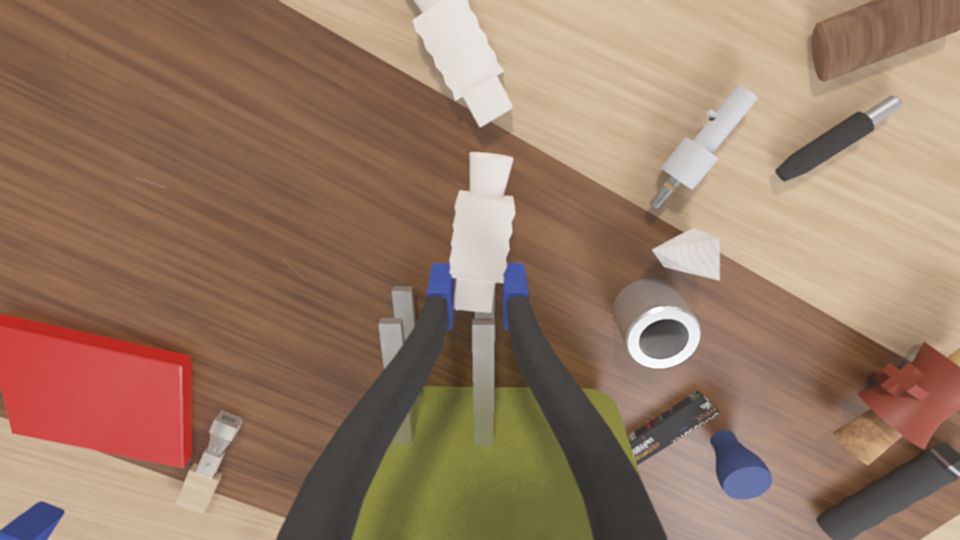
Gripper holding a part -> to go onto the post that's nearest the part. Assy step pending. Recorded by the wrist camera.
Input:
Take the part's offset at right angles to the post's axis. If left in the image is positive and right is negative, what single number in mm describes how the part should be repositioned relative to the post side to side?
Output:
-3.8 mm
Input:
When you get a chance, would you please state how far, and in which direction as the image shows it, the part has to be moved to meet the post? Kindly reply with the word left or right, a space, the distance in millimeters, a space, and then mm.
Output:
right 3.8 mm
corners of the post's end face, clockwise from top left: (472, 318), (494, 318), (494, 325), (472, 324)
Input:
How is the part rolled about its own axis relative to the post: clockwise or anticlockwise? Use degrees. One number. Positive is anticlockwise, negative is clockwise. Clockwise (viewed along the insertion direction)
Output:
+1
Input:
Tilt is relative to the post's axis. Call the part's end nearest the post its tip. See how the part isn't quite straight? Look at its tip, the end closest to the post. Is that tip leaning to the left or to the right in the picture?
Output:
Left
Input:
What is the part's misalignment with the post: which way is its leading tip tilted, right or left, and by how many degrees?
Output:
Left, 7 degrees
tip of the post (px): (483, 321)
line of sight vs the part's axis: 60°
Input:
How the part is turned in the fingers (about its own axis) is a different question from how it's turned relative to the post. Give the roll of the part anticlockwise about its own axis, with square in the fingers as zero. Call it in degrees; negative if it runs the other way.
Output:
0
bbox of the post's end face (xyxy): [472, 318, 494, 325]
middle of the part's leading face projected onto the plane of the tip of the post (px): (472, 321)
